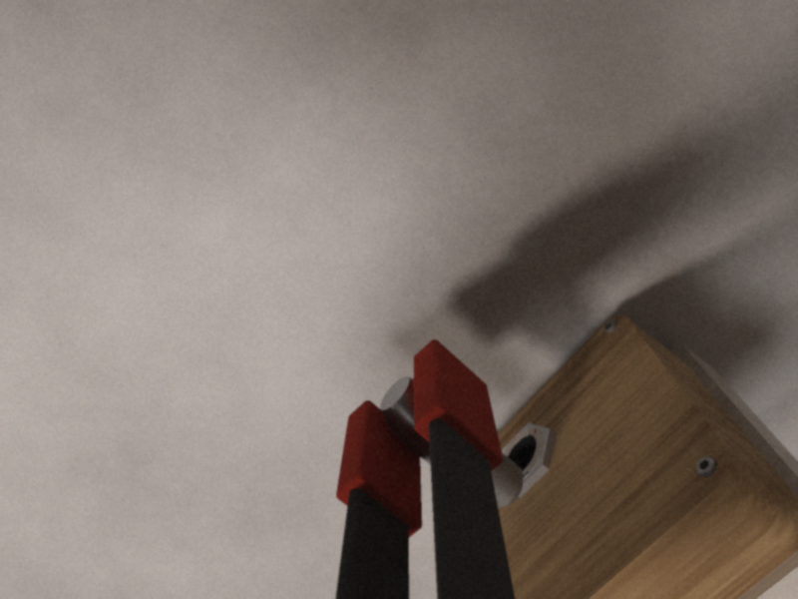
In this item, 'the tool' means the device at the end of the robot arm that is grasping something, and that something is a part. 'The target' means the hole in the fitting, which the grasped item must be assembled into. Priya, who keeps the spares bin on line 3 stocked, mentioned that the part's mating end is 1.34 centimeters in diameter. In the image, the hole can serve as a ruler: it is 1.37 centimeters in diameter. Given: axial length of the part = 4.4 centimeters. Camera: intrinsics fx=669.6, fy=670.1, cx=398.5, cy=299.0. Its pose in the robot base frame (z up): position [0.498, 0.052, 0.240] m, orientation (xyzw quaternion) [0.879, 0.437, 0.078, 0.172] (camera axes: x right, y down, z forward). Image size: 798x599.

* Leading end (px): [509, 491]
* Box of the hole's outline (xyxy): [504, 435, 536, 476]
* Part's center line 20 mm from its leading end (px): [458, 448]
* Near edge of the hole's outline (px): [530, 462]
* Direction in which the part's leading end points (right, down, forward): [0.72, 0.65, 0.25]
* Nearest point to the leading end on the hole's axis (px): [512, 450]
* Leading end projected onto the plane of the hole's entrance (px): [517, 496]
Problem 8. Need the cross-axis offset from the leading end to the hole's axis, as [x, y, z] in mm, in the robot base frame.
[-1.2, 4.3, -14.2]
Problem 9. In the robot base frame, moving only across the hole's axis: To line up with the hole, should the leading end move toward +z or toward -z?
-z
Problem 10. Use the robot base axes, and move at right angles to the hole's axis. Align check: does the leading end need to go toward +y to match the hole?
Yes
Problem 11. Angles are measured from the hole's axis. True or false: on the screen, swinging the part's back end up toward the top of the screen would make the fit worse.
True
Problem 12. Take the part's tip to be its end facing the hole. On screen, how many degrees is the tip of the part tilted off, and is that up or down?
6°, down
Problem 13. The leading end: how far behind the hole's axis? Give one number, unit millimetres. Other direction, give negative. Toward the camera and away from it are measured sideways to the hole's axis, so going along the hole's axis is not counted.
-11
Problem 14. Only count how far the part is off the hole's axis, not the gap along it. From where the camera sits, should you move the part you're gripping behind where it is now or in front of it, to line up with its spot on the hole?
Behind
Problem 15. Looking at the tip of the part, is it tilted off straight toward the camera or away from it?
Away
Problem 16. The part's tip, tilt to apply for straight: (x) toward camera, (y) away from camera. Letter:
x
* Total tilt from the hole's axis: 7°
